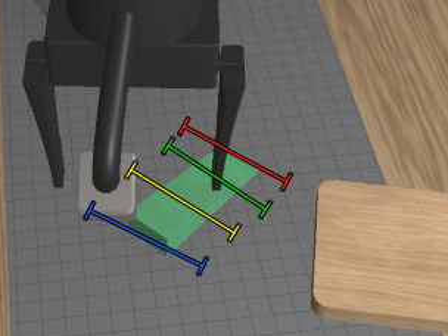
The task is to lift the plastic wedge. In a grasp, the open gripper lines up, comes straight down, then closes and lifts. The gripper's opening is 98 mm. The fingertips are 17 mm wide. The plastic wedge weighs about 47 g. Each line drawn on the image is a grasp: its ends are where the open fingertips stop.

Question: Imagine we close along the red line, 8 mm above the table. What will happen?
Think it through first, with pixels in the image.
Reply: Open fingertips: [183, 126] and [286, 181]
Way in: clear.
Between the pads: nothing. They close 3 mm short of it.
Answer: The fingers miss it, and close on air.
